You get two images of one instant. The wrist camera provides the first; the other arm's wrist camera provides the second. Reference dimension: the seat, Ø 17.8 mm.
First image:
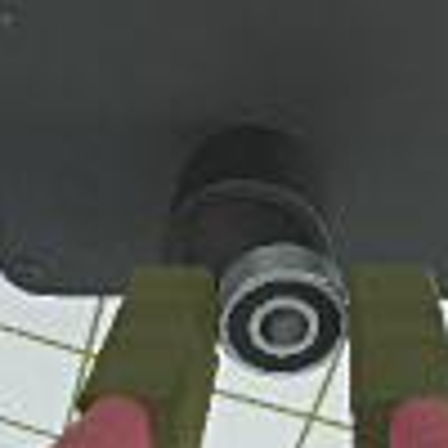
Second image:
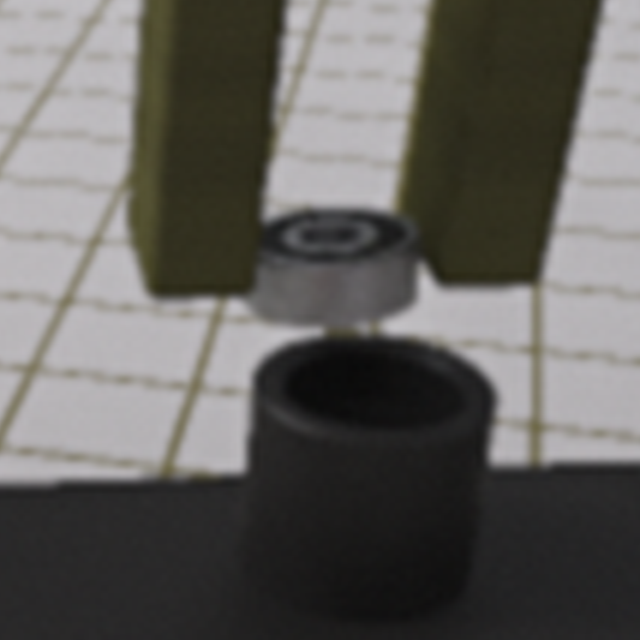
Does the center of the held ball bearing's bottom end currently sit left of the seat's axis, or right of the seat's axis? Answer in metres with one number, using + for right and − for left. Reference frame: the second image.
-0.0053
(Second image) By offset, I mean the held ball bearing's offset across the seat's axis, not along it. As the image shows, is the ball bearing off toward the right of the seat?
No
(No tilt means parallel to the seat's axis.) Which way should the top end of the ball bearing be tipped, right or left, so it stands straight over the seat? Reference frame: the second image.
It should be tipped right.
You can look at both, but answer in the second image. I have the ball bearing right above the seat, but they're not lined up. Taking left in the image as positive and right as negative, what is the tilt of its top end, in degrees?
6°
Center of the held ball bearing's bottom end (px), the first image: (281, 299)
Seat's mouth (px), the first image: (245, 261)
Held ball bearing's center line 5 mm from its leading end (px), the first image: (283, 321)
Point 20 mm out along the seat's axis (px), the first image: (234, 339)
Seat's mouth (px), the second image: (374, 383)
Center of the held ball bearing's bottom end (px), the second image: (330, 295)
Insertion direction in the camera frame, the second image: [0.01, 0.84, 0.53]
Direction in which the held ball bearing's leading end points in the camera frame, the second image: [0.10, 0.87, 0.48]
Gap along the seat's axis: 0.0097 m
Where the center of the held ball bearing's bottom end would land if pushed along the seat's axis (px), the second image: (320, 383)
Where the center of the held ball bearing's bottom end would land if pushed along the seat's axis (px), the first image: (283, 264)
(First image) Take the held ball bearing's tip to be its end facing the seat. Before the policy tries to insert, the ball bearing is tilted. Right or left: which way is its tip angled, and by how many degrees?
Left, 6 degrees
